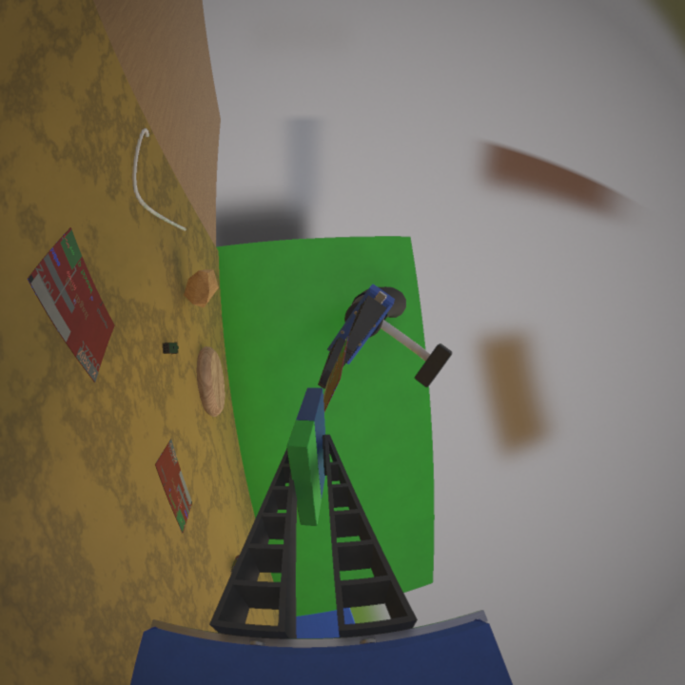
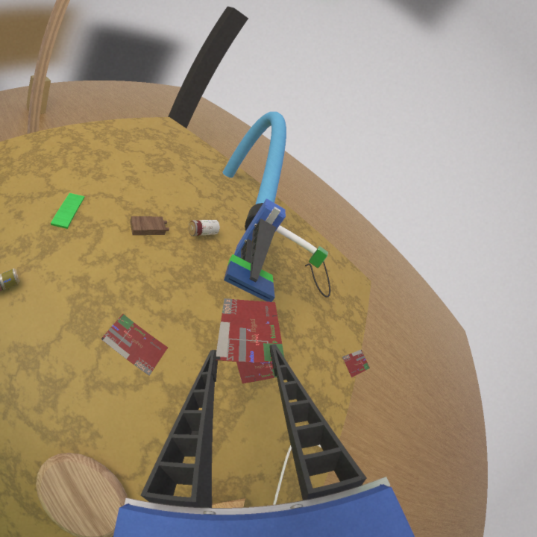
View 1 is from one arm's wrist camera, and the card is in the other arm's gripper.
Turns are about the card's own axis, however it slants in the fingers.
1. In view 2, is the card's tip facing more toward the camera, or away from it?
Away
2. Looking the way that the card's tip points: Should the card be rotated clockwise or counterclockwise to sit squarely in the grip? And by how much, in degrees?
10° counterclockwise
